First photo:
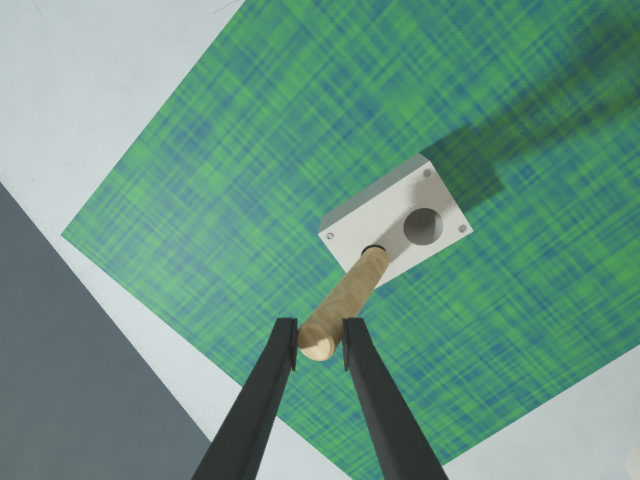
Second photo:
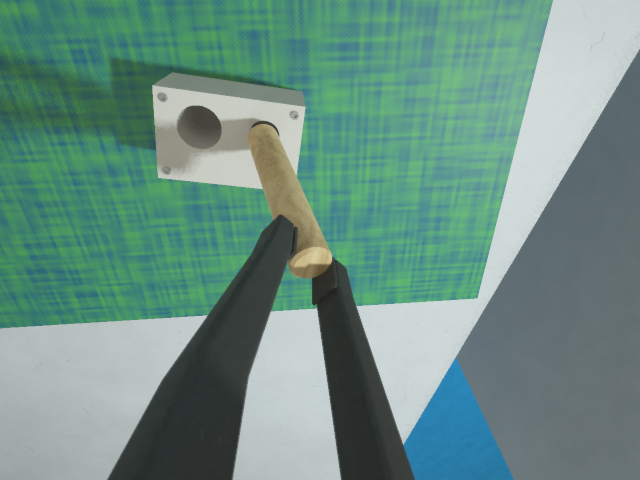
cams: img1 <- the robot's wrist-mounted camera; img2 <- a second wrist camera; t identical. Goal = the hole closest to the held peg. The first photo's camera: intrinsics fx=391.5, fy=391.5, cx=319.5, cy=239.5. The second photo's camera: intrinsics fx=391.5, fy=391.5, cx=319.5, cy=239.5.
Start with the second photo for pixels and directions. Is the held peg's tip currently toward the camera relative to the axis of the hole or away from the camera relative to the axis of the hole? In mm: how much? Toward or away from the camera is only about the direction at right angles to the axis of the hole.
toward, 1 mm

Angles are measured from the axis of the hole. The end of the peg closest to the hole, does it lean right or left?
It leans left.

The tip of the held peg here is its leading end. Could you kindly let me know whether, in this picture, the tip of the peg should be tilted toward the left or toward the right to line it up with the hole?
The tip should be tilted toward the right.

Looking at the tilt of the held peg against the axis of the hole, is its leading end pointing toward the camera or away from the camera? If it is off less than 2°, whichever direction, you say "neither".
toward

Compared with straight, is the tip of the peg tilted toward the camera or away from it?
The tip is tilted 9° toward the camera.
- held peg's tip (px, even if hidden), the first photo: (376, 259)
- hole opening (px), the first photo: (374, 257)
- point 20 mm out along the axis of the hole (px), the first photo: (376, 268)
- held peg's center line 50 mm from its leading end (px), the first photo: (353, 290)
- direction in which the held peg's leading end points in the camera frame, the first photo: [0.38, -0.30, 0.87]
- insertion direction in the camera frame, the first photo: [0.08, -0.32, 0.94]
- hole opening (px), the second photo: (264, 136)
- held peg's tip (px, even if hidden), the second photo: (262, 137)
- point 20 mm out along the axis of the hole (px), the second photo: (262, 146)
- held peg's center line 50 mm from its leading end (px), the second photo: (281, 186)
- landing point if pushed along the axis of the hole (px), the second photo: (262, 134)
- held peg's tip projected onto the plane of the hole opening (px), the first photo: (376, 257)
